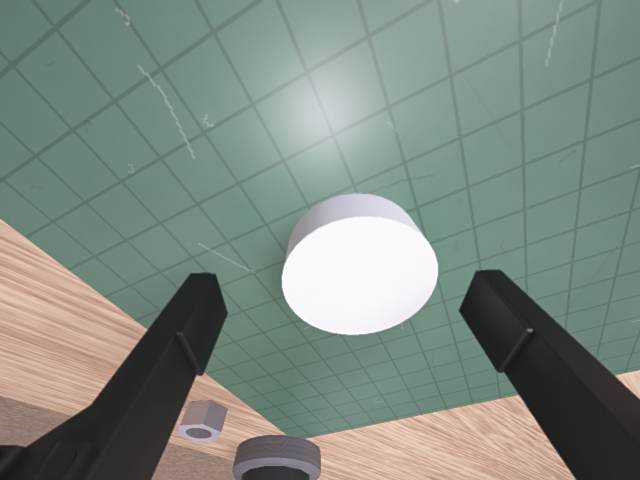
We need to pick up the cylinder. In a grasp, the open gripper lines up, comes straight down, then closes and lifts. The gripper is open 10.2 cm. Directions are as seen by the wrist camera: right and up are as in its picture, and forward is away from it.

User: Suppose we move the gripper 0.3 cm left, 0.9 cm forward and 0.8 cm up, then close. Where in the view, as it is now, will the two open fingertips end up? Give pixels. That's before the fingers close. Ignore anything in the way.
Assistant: [223, 272] and [446, 270]

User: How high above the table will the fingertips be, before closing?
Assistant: 1.4 cm

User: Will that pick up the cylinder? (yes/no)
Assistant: yes
